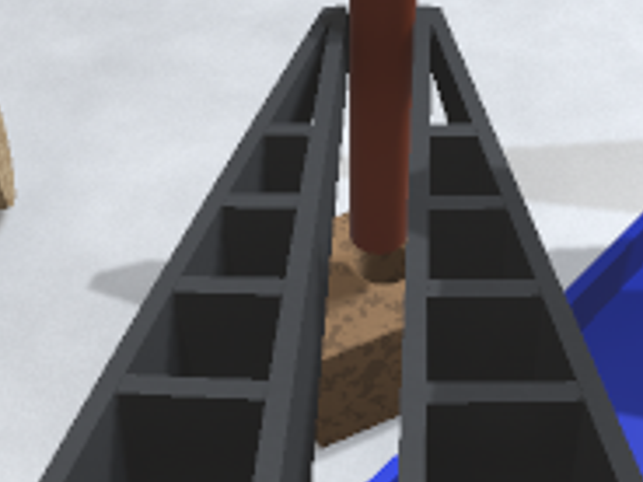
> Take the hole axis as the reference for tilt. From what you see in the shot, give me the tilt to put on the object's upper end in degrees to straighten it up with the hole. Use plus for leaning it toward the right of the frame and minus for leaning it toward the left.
-3°
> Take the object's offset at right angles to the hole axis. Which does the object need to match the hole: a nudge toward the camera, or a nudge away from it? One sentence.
It needs a nudge away from the camera.
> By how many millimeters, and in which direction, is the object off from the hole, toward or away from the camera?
1.3 mm toward the camera
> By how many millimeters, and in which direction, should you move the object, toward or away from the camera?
1.3 mm away from the camera
